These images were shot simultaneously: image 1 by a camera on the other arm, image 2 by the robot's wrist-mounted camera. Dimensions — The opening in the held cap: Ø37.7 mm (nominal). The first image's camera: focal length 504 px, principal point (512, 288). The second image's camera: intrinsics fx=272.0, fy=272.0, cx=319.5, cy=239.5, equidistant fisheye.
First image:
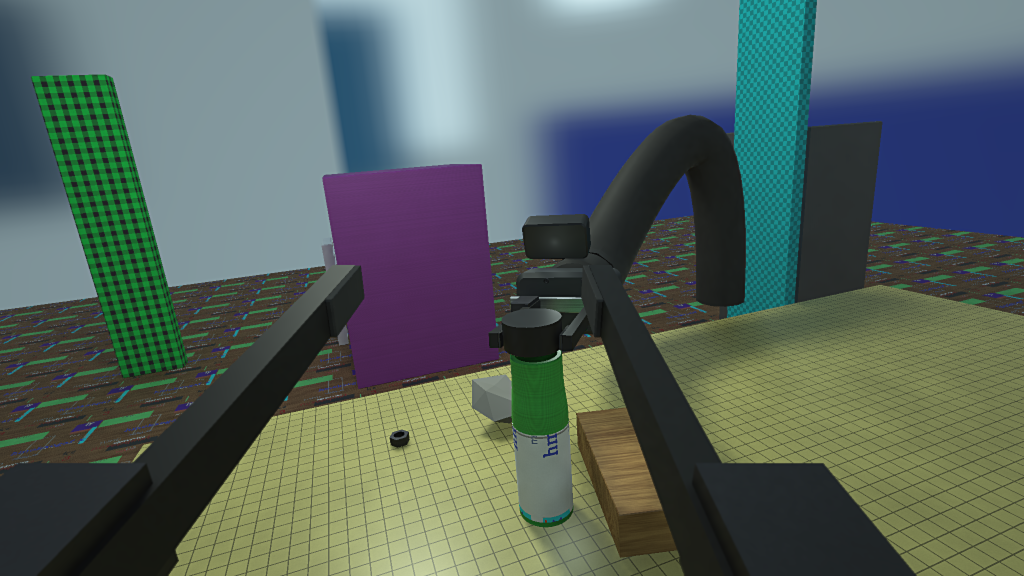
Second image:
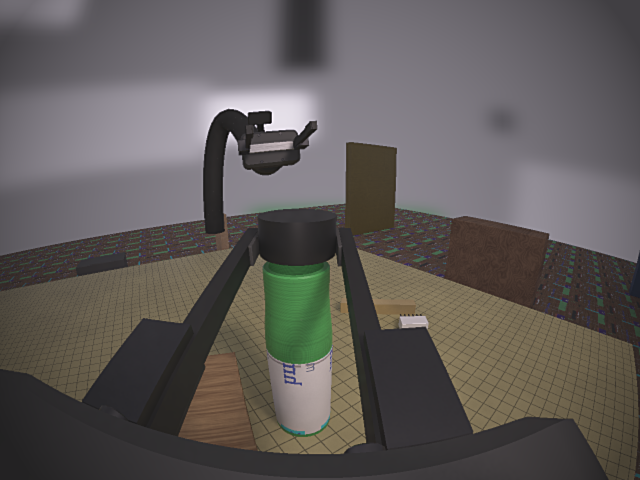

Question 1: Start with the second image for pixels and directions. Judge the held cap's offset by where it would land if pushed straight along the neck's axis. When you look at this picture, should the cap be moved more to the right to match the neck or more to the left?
left
